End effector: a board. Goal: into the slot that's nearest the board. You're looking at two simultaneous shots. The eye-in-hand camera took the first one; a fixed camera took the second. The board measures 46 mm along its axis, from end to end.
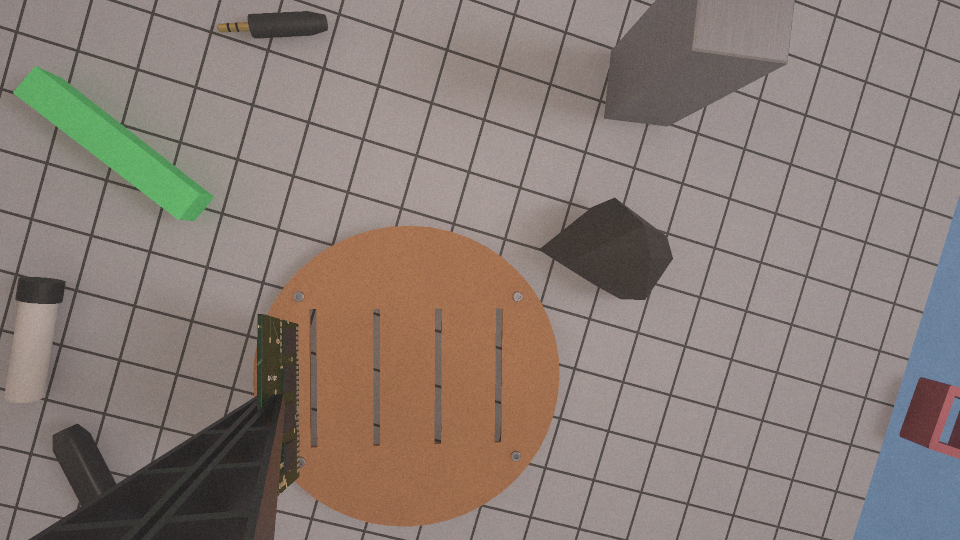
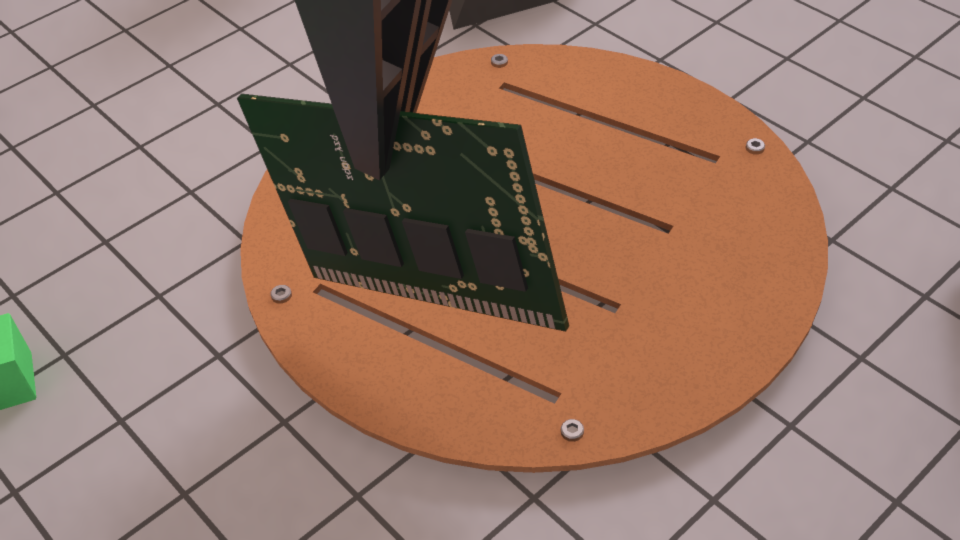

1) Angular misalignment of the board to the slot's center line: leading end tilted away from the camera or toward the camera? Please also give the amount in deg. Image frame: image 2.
Toward, 9°
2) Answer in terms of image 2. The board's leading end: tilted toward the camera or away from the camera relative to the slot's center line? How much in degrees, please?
Toward, 9°
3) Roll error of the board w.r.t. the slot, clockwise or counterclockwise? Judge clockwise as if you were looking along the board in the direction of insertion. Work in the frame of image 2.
Counterclockwise
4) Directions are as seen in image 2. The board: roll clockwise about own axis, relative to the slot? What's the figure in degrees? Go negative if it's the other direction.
-3
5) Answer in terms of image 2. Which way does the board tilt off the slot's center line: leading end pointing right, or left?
Right
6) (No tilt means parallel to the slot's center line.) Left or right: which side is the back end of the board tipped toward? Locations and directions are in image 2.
Left
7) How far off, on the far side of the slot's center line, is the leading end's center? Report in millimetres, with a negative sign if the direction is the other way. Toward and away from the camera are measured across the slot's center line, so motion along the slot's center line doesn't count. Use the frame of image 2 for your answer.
-4.0
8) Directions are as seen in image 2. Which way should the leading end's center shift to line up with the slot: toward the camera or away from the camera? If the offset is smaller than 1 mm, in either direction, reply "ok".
Away
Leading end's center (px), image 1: (297, 398)
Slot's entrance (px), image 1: (313, 378)
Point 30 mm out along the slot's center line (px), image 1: (294, 399)
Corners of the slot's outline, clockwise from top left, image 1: (309, 308), (316, 308), (317, 447), (310, 447)
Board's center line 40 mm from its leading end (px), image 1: (265, 407)
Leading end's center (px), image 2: (433, 301)
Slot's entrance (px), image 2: (431, 340)
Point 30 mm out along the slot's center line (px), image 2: (420, 245)
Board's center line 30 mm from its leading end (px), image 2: (393, 183)
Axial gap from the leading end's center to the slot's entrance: 17.5 mm
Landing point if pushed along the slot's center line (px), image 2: (439, 354)
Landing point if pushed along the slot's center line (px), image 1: (308, 386)
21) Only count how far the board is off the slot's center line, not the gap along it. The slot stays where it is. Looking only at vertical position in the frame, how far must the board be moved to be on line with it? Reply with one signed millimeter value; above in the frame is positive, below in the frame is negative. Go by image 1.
+3.5 mm
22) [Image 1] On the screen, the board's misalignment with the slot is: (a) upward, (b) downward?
(b) downward
